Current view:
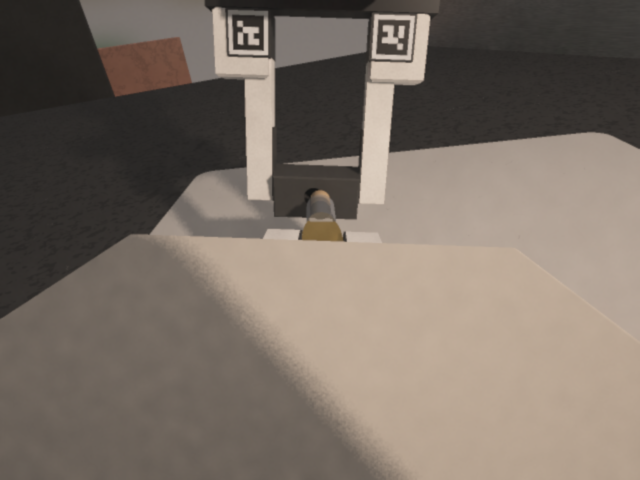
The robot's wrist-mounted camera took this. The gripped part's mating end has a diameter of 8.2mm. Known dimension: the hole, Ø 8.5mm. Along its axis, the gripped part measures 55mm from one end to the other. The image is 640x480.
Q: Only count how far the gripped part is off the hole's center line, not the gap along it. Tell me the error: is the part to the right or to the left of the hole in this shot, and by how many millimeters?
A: To the right, 2.7 millimeters
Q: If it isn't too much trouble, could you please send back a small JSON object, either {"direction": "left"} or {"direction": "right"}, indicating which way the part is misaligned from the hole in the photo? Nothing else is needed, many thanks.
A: {"direction": "right"}
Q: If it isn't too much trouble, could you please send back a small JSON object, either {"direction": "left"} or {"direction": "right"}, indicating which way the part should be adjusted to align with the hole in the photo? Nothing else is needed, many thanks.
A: {"direction": "left"}
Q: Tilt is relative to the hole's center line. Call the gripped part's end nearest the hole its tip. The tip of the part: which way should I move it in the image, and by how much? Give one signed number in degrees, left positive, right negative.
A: -2°
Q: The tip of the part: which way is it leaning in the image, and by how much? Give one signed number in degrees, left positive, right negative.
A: 2°
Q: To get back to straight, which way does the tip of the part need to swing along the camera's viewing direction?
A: Toward the camera
